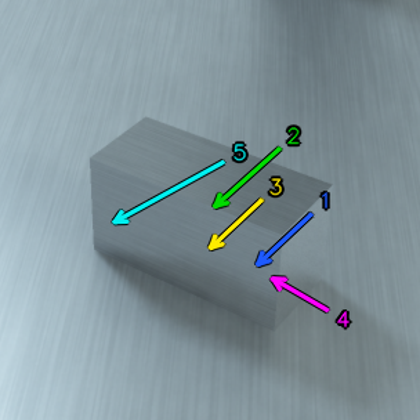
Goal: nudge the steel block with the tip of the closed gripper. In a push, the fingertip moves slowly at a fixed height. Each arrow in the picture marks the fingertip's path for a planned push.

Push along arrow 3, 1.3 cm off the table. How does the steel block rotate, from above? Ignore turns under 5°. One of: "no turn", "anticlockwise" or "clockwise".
clockwise
